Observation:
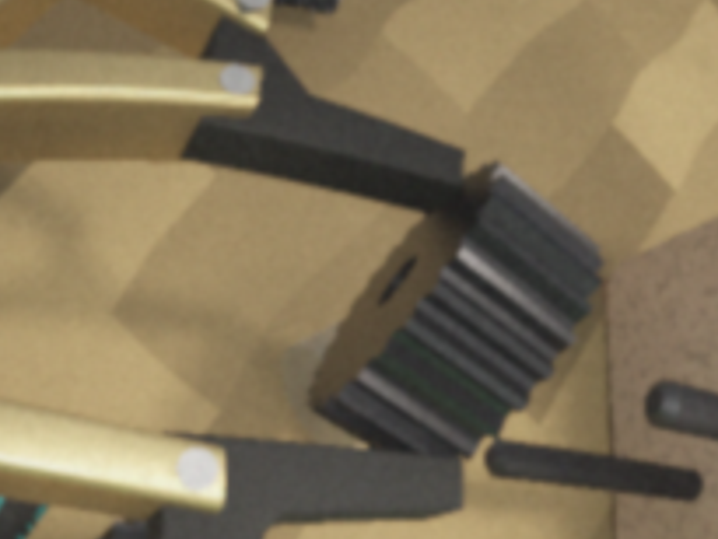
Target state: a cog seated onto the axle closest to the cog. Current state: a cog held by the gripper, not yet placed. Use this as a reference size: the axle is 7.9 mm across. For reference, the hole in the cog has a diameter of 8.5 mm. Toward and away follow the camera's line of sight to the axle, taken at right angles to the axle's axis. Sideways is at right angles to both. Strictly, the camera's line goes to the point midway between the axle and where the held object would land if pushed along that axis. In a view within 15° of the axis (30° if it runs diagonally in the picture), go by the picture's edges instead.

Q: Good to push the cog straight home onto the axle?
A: No. Swing the cog's tail end 24 degrees down in the image and 11 degrees closer to the camera, pivoting on its leading end. Shift the cog 2.0 mm down in the image and 8.8 mm closer to the camera. Then push it straight on.
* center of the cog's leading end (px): [497, 353]
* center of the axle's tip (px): [653, 401]
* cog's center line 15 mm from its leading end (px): [415, 293]
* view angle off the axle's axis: 47 degrees
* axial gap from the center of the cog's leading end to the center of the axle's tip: 23.2 mm
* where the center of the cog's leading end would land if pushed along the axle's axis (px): [619, 380]
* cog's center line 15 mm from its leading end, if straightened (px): [404, 335]
